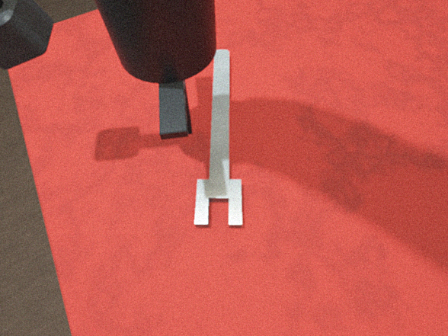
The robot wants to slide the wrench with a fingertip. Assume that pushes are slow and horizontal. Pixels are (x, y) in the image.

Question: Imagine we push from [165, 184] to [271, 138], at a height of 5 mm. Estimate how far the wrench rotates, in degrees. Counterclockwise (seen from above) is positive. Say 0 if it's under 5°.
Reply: 34
